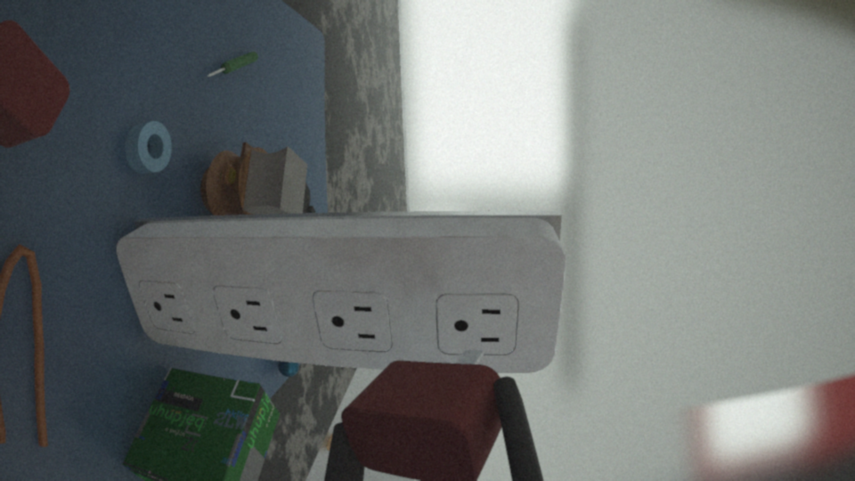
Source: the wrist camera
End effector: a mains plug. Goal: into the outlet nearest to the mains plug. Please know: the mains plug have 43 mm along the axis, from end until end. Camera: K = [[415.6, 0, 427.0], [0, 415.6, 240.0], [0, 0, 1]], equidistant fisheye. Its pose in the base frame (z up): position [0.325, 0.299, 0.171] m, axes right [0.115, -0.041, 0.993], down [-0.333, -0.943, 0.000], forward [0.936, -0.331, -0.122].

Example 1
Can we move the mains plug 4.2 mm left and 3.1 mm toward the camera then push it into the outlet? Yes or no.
No. That move goes the wrong way. Tilt the mains plug's tail end 17.7° right and 6.3° away from the camera, pivoting on its tip. Roll it 10.5° clockwise, as seen from its tail end. Move the mains plug 4.2 mm right and 3.1 mm toward the camera. Then guide it straight in.

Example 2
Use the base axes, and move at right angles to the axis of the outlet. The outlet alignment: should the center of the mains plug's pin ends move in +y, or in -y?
+y

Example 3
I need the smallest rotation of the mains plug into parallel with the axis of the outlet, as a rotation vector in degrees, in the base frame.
[-1, 18, 7]

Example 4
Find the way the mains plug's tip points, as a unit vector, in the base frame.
[0.95, -0.07, 0.30]

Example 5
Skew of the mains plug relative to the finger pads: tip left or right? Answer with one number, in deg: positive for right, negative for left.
20.4

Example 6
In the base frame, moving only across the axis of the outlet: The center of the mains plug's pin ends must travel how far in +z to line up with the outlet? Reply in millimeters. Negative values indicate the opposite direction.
4.3
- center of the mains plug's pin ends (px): (463, 367)
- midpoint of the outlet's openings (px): (476, 326)
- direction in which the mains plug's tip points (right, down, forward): [0.41, -0.25, 0.88]
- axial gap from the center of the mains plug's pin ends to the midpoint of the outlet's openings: 20.9 mm
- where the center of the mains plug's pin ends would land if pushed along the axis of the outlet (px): (465, 332)
